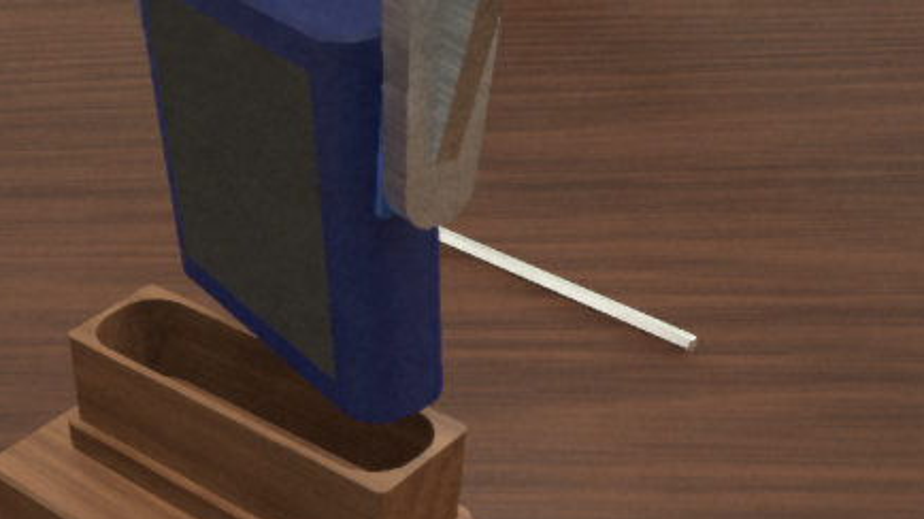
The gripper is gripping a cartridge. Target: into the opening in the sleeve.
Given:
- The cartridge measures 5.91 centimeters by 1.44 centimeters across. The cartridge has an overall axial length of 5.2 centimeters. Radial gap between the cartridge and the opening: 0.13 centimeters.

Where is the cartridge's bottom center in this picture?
[301, 324]
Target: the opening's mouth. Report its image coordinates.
[253, 377]
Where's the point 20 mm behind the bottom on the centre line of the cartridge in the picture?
[288, 201]
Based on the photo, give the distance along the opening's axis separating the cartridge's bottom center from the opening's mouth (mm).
8.9
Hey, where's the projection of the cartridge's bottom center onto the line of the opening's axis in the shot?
[252, 327]
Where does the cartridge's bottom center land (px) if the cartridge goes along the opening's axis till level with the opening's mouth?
[300, 374]
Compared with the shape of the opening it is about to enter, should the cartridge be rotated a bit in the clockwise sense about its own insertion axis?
No
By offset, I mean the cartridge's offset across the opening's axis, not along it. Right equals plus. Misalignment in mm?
7.2 mm
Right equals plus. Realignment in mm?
-7.2 mm
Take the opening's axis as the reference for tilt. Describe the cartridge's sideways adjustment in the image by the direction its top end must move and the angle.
Right, 5°
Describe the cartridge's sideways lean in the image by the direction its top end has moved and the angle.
Left, 5°
